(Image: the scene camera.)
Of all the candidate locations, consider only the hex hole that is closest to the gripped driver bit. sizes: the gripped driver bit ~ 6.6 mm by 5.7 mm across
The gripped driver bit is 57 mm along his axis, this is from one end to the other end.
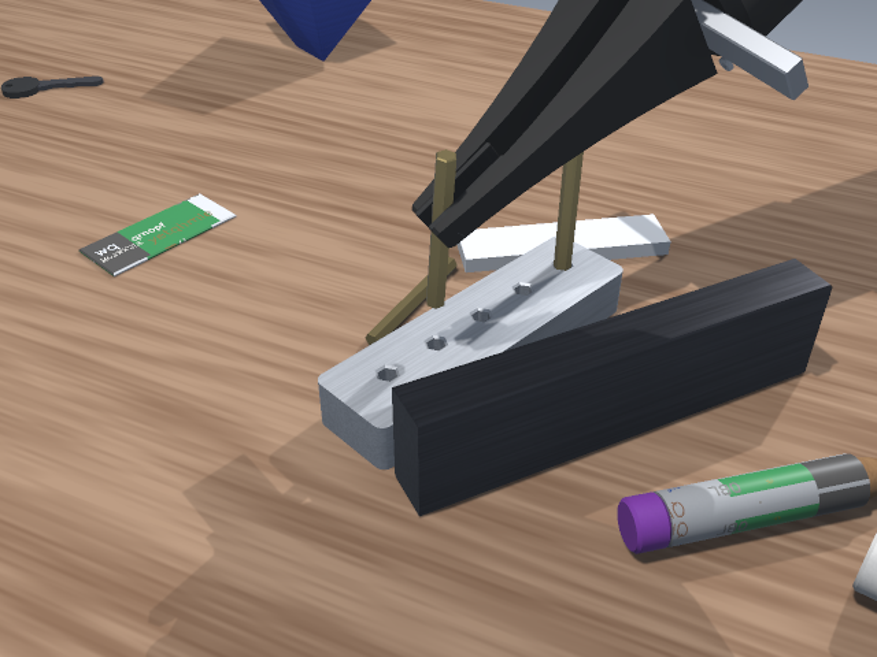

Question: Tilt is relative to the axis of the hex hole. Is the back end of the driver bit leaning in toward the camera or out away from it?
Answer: toward
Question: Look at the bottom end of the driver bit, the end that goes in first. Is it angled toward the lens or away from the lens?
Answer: away
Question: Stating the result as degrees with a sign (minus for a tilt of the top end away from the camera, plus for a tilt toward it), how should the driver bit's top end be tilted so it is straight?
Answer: -5°
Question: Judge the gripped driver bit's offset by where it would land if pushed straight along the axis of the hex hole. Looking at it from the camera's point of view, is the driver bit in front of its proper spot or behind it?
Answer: behind
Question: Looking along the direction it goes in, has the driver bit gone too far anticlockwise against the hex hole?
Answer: No
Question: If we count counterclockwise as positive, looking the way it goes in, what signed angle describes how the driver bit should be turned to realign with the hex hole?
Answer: 12°
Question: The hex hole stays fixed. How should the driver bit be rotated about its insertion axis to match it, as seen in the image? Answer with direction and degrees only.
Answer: counterclockwise 12 degrees
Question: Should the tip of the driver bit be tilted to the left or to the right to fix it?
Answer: The tip should be tilted to the right.
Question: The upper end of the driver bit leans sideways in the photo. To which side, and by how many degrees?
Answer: Right, 3°
